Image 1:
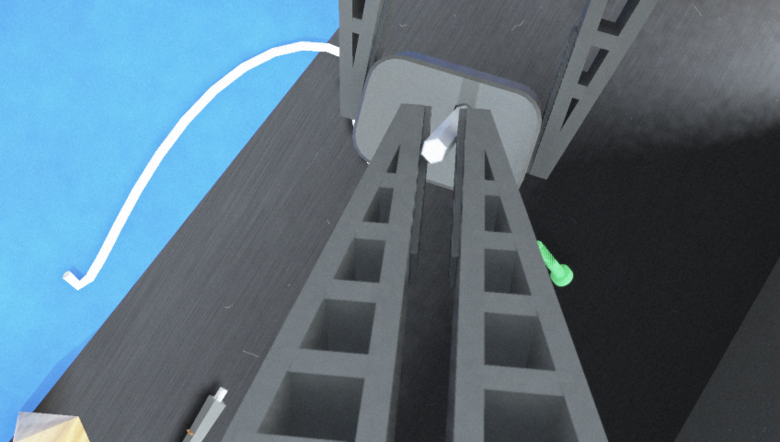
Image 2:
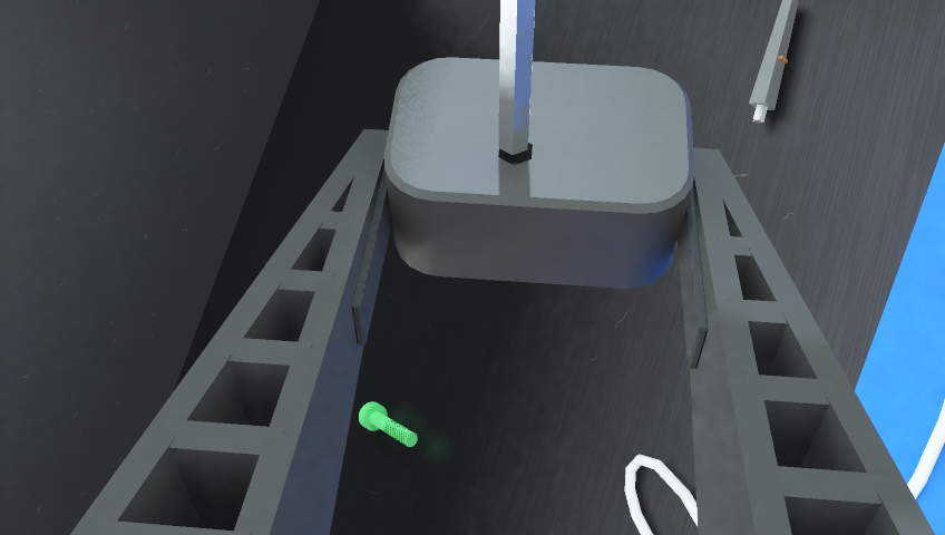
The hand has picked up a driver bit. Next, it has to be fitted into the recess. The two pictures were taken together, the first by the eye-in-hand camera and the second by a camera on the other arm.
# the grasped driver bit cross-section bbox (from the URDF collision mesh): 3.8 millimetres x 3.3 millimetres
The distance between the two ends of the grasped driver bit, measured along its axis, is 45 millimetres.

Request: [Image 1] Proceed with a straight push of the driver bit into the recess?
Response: Yes. It's lined up and straight, so guide it straight in.
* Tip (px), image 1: [463, 114]
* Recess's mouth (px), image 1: [463, 113]
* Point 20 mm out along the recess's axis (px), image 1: [452, 126]
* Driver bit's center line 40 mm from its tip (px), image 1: [437, 146]
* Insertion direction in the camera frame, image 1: [0.18, -0.25, 0.95]
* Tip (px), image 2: [513, 143]
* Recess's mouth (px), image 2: [515, 150]
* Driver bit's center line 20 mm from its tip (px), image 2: [517, 7]
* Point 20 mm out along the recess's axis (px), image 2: [520, 17]
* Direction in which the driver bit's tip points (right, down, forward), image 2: [0.01, 0.56, 0.83]
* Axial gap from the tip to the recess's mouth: 1.2 mm
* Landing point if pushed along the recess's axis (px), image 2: [513, 150]
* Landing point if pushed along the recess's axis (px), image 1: [464, 113]
